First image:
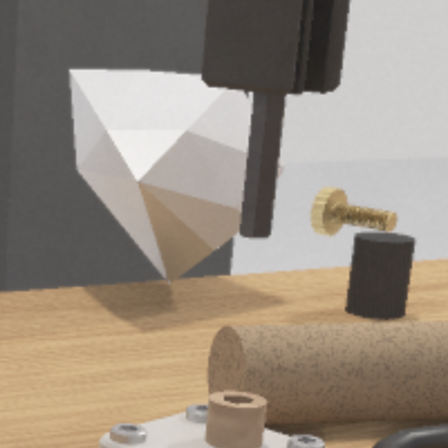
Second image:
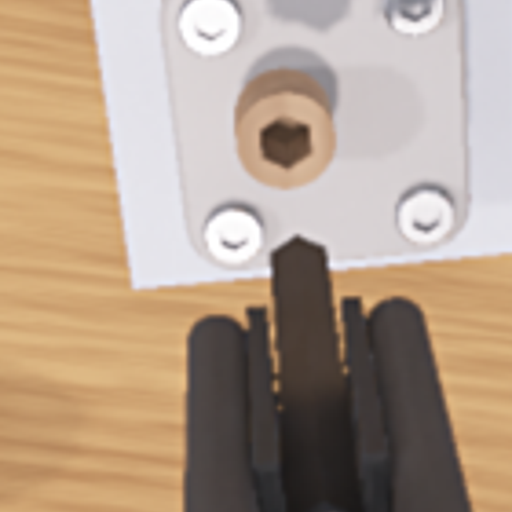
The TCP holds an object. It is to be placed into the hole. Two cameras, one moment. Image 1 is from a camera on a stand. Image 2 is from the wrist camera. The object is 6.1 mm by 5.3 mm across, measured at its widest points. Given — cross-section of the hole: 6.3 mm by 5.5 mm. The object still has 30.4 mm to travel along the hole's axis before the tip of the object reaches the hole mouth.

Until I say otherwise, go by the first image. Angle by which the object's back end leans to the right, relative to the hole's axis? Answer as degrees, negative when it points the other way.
0

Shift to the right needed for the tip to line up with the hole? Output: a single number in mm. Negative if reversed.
0.0
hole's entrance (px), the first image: [237, 399]
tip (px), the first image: [254, 236]
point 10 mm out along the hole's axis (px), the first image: [243, 347]
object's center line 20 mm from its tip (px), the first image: [267, 121]
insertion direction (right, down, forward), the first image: [-0.04, 0.93, 0.36]
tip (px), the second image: [299, 263]
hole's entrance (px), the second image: [285, 142]
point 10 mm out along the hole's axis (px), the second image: [289, 178]
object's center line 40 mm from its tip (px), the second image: [323, 504]
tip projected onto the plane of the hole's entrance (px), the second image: [285, 142]
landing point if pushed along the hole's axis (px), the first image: [238, 399]
